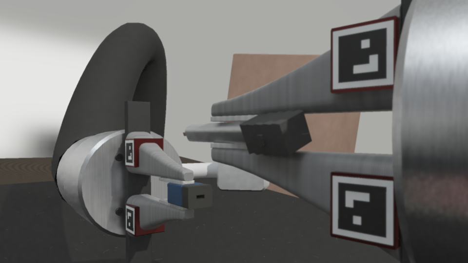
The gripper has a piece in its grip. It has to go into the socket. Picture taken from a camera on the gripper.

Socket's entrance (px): (200, 196)
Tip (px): (187, 132)
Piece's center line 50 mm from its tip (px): (262, 132)
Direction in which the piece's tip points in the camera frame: [-0.59, 0.00, 0.81]
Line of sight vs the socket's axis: 30°
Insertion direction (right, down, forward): [-0.57, 0.04, 0.82]
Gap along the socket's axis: 7.7 mm
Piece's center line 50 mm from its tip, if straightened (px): (259, 127)
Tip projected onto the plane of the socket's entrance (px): (179, 133)
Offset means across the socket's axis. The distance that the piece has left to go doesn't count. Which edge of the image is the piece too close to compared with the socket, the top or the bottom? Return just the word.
top
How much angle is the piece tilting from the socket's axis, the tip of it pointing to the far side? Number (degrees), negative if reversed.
-1
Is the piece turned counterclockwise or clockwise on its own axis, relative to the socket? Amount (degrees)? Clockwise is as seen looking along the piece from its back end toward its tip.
Hard to tell from this view: somewhere between 9° counterclockwise and 40° counterclockwise. A closer look or another angle would help.
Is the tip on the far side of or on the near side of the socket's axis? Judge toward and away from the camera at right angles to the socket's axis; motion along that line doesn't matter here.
Near side
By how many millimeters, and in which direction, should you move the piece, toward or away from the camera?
14.2 mm away from the camera
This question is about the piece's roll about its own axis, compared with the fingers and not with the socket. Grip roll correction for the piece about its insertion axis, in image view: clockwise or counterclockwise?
clockwise
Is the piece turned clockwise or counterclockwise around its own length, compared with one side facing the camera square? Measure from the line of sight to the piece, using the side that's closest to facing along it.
Counterclockwise
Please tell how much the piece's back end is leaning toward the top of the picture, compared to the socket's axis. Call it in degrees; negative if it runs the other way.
-2
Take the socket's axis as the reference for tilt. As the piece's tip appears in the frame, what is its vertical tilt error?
Tip tilted up
